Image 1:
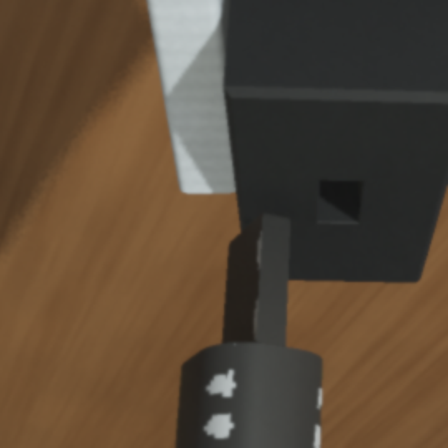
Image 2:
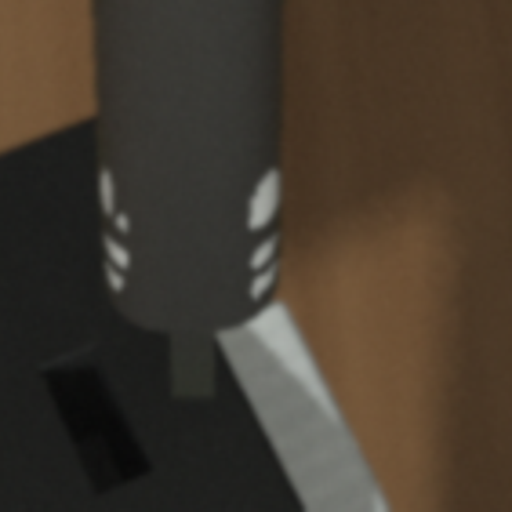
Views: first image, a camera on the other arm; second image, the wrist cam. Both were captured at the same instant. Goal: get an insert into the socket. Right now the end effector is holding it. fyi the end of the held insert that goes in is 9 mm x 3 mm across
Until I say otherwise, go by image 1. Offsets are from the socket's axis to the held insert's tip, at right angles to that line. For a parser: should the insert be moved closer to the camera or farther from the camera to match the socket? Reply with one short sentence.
It should be moved closer to the camera.
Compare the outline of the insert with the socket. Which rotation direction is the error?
Clockwise
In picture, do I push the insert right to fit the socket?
Yes
